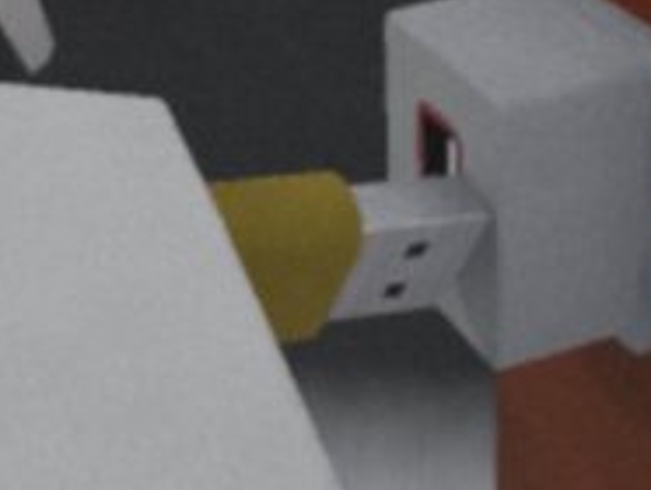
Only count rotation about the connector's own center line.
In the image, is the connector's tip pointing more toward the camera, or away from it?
away

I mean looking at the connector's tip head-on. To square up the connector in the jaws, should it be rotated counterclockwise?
no

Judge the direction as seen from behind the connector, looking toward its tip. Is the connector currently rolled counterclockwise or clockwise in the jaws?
clockwise
